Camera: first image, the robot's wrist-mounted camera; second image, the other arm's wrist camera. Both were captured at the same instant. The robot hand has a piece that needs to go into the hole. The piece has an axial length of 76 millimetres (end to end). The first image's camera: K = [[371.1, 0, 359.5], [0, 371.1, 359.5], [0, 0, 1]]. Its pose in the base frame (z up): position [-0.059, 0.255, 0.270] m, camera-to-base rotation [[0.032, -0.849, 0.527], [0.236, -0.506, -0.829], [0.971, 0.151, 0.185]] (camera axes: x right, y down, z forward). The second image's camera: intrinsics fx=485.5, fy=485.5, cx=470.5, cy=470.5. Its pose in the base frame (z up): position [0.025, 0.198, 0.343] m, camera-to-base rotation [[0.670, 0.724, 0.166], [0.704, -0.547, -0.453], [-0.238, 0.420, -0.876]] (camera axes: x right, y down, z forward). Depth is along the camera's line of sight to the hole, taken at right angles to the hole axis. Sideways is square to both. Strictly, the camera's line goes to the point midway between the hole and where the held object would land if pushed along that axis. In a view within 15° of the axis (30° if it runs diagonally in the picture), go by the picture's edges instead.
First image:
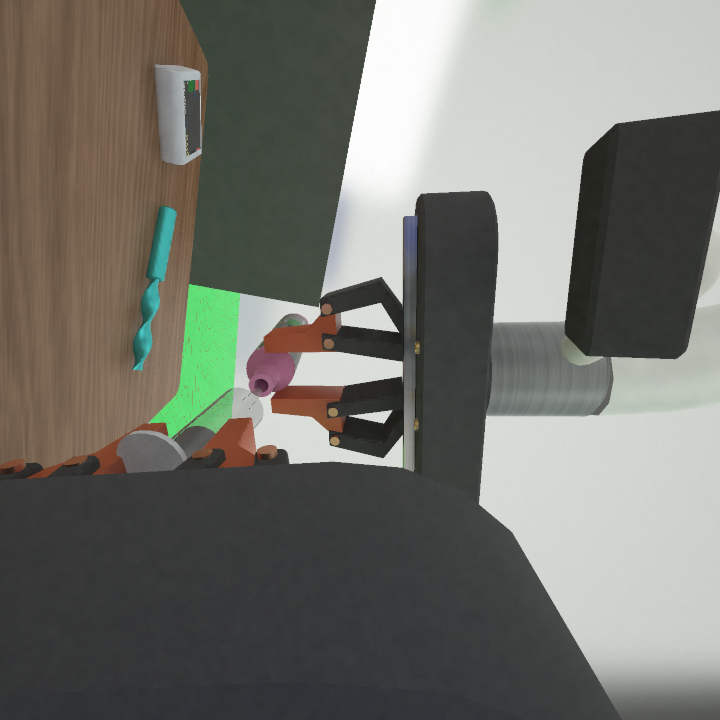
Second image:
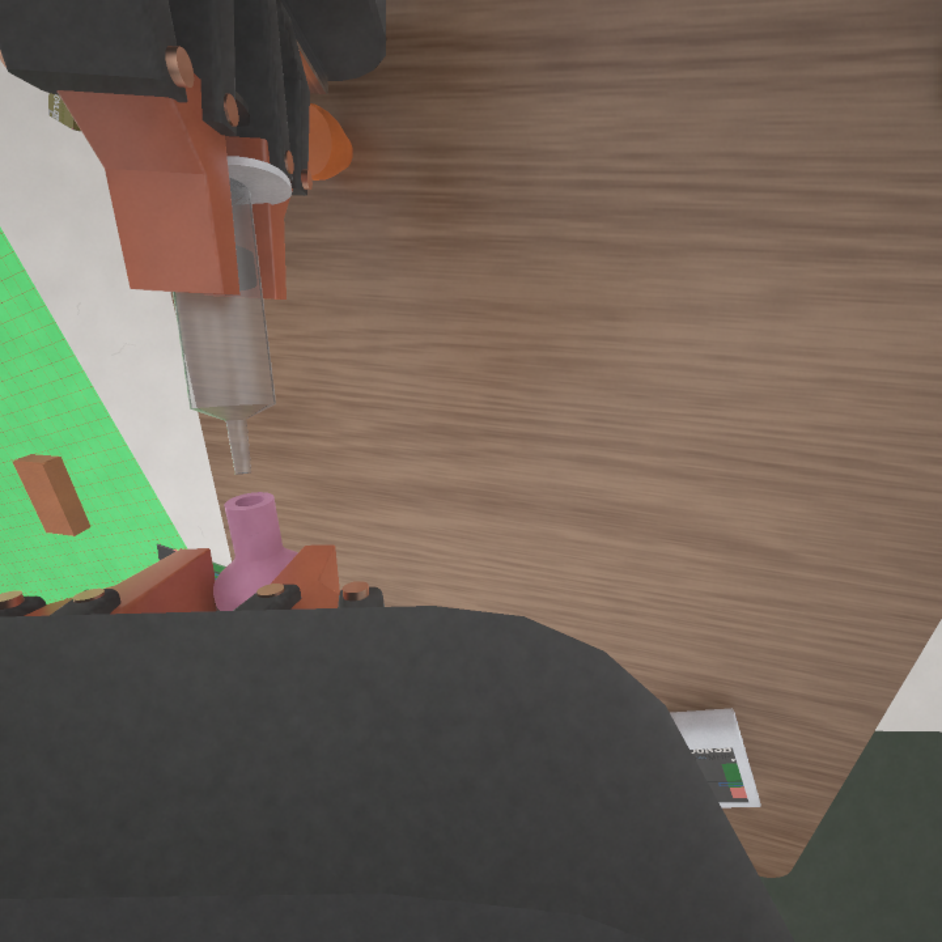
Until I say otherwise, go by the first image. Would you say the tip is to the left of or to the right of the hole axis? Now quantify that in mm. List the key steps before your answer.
Tip at (258, 391), hole at (261, 385)
Gap along the axis ≈ 7.0 mm
Pushed straight in, it lands at (261, 385)
Its miss has a component of 0.7 px to the right
Scale that way ≈ 2.37 px/mm
Offset = 0.7 / 2.37 = 0.3 mm
Final answer: Right, 0.3 mm
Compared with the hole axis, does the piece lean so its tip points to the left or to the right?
Right
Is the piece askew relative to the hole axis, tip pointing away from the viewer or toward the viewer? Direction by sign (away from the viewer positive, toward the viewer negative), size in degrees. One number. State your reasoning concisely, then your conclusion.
If it were straight, the piece would be seen about 26° from end-on
It's seen about 35° from end-on
Its back end leans 35 - 26 = 9° away from the viewer, so its tip points toward the viewer
Final answer: -9
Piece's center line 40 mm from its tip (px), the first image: (204, 445)
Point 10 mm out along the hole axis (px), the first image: (255, 394)
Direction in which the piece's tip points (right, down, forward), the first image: [0.16, -0.34, 0.92]
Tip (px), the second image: (243, 473)
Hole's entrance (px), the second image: (249, 500)
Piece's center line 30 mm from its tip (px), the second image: (225, 336)
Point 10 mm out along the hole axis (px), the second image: (241, 459)
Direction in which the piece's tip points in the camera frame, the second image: [0.07, 0.99, 0.14]
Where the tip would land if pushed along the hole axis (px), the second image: (249, 501)
